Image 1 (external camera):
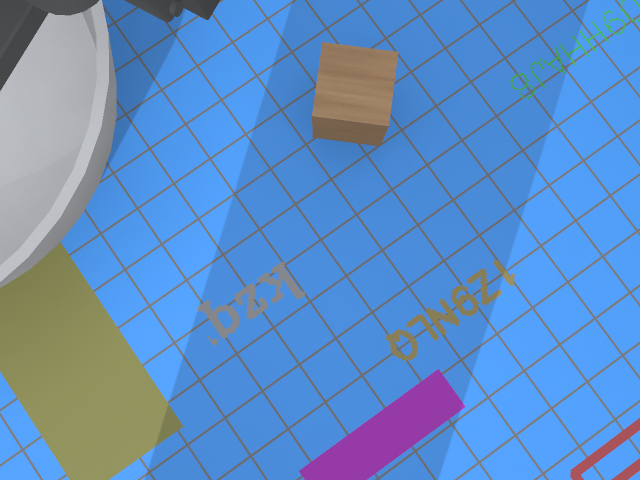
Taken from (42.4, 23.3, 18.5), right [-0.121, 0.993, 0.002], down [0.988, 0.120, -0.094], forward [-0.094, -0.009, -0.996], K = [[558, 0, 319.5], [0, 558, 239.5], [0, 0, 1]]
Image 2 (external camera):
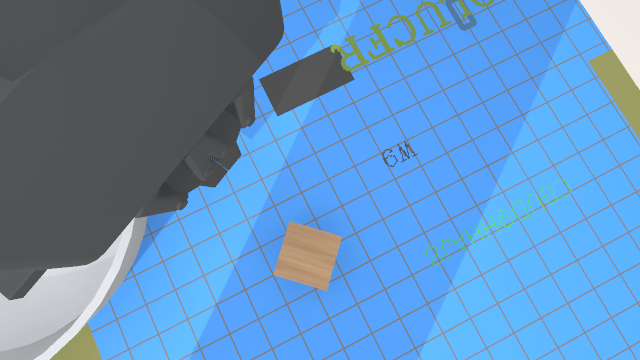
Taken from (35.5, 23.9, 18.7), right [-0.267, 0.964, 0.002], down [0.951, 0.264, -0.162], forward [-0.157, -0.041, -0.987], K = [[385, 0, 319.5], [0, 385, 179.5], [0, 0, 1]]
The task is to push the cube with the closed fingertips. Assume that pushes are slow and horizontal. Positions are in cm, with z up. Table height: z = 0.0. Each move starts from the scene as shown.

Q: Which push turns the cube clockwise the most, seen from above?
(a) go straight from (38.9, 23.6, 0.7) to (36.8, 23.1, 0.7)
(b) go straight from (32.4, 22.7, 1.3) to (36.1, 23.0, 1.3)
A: (a)

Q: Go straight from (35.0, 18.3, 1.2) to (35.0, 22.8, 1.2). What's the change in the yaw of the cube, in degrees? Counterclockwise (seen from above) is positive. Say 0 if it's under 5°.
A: -21

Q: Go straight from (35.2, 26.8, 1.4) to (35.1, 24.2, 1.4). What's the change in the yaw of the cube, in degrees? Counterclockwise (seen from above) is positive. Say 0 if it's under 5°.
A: 37

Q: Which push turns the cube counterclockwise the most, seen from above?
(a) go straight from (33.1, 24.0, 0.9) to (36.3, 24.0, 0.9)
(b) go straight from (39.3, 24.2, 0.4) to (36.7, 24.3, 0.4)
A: (b)
